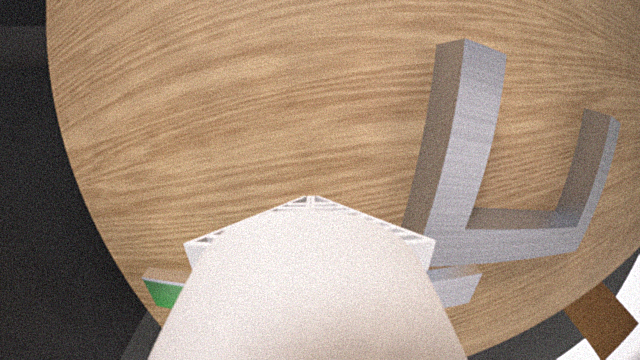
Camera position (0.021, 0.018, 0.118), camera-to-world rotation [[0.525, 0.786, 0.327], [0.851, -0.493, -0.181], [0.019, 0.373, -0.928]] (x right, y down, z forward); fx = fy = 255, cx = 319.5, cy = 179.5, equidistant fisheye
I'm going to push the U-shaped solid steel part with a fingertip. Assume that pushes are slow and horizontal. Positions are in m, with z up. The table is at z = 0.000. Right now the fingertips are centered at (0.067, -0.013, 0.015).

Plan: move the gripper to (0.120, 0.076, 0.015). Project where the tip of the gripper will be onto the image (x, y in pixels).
(498, 199)

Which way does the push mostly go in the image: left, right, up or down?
right

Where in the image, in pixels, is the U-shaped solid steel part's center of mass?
(531, 196)

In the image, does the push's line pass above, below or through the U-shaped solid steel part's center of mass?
Through it

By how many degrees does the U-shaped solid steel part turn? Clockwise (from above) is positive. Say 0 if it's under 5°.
0
